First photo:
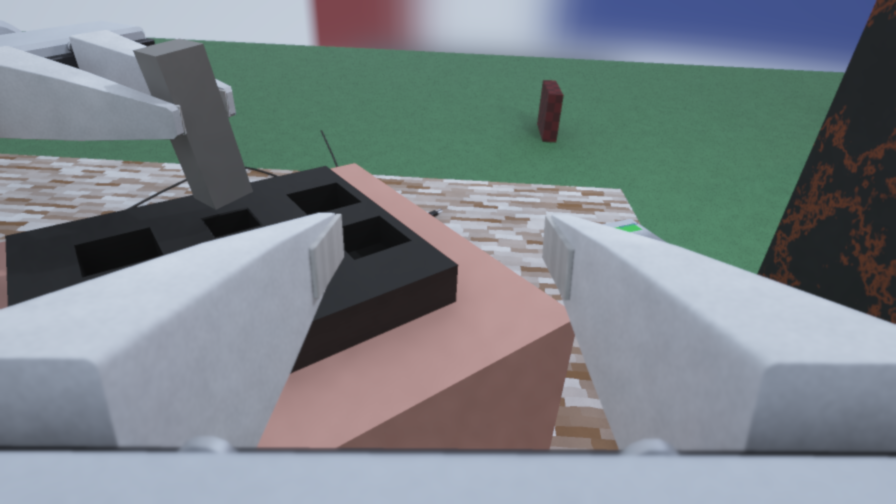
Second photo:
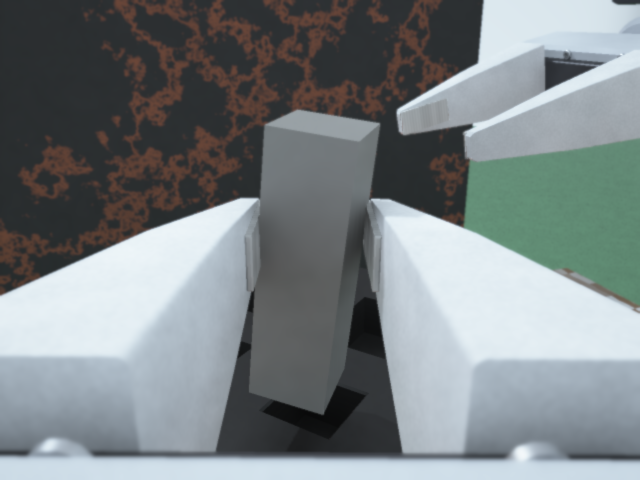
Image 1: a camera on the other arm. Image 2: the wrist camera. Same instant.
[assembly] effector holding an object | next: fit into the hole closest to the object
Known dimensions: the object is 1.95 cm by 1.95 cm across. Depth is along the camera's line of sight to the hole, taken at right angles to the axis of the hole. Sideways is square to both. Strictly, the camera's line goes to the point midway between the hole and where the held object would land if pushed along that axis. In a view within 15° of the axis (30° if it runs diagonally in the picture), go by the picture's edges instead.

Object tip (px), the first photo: [223, 194]
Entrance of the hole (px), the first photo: [231, 221]
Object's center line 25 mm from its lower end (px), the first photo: [205, 145]
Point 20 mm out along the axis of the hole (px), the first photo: [223, 182]
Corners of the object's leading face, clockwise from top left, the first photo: [194, 197], [230, 181], [253, 191], [215, 209]
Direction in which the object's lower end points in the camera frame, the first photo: [0.07, 0.80, 0.59]
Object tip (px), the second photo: [298, 379]
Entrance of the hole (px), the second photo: [315, 401]
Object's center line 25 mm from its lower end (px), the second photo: [307, 296]
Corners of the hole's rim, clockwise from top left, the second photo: [261, 410], [304, 371], [366, 393], [328, 437]
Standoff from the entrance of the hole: 11.1 mm
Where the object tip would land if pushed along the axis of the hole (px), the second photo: [299, 415]
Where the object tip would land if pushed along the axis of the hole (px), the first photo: [228, 215]
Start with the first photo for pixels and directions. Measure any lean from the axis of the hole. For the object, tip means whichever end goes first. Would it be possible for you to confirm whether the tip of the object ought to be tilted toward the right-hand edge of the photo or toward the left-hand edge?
It ought to be tilted toward the left-hand edge.
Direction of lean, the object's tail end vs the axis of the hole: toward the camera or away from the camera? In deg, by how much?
1 deg toward
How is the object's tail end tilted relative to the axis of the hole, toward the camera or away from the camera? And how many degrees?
1 deg toward
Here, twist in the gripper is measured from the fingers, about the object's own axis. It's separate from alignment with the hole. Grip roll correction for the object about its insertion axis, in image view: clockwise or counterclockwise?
counterclockwise
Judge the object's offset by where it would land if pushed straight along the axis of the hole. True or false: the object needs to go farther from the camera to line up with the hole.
False
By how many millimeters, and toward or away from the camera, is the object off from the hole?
6.9 mm away from the camera.
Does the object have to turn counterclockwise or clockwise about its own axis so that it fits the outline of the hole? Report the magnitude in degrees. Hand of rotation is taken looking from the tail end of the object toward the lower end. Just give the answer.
14 deg clockwise
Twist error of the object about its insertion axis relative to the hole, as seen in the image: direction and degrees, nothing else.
counterclockwise 14°
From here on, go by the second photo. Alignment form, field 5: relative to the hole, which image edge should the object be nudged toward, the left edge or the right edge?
Right edge
